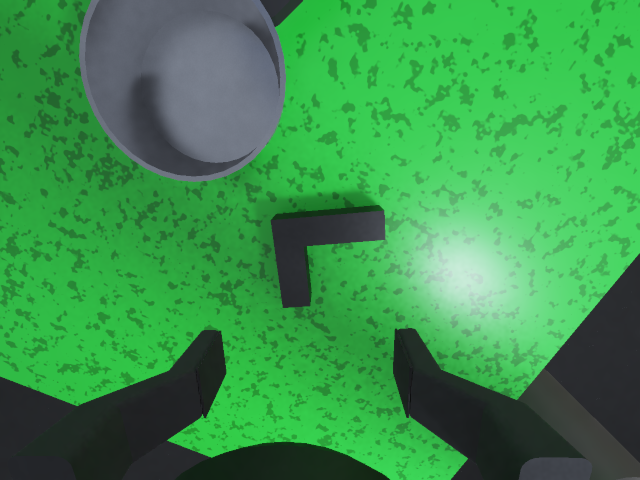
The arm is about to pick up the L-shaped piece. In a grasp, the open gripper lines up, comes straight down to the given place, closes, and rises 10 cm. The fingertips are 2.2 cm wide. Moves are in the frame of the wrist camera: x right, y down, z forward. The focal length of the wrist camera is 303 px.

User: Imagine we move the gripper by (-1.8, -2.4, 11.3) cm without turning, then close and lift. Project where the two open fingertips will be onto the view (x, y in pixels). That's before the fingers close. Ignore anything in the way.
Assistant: (245, 270) and (336, 269)

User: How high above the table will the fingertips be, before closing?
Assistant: 2.2 cm

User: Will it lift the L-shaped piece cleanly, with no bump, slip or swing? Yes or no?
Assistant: Yes
